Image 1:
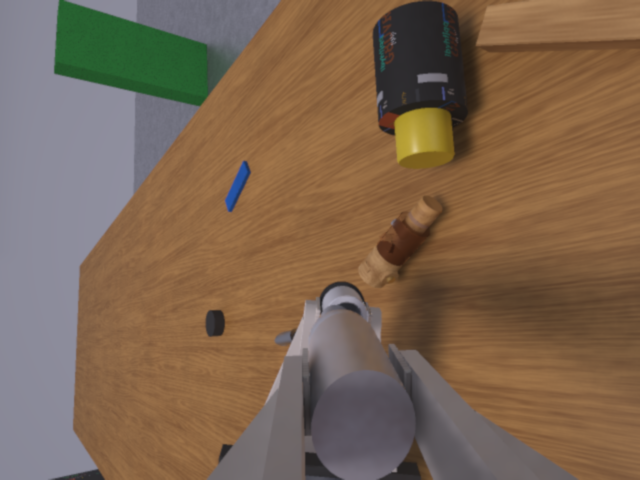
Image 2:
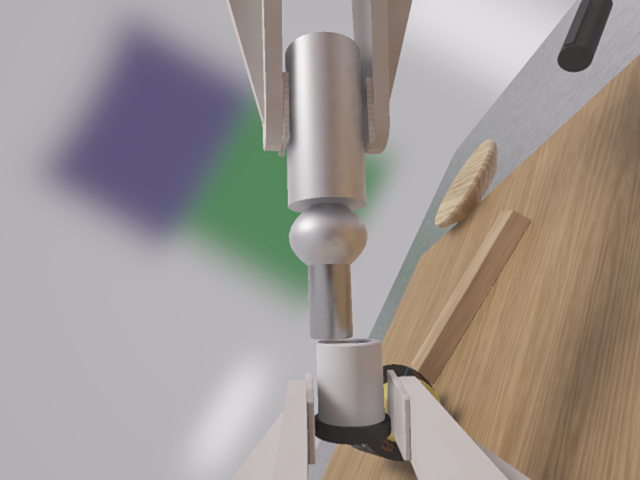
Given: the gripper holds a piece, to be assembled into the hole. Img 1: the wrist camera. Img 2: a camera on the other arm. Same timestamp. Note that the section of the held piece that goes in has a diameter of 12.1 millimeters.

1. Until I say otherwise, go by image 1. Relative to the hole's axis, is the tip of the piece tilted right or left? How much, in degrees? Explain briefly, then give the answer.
Tip at (334,318)
50 mm back along its center line: (347,367)
If it were straight, that would be at (348,365)
The difference has a component of 0.9 px left
At about 3.43 px/mm, that's 0.9 / 3.43 = 0.3 mm
Its tail end leans asin(0.3 / 50) = 0° that way
Answer: 0°

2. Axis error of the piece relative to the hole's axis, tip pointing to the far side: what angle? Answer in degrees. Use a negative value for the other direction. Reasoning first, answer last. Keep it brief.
Tip at (334,318)
50 mm back along its center line: (347,367)
If it were straight, that would be at (348,365)
The difference has a component of 1.6 px to the far side
At about 3.33 px/mm, that's 1.6 / 3.33 = 0.5 mm
Its tail end leans asin(0.5 / 50) = 1° that way, so its tip points to the near side
Answer: -1
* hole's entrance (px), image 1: (346,317)
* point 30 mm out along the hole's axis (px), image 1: (355,341)
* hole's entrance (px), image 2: (348,341)
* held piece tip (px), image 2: (331,337)
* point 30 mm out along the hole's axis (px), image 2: (344,234)
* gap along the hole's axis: 1.2 mm
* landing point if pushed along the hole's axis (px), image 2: (331,341)
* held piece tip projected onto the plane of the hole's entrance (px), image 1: (334,318)
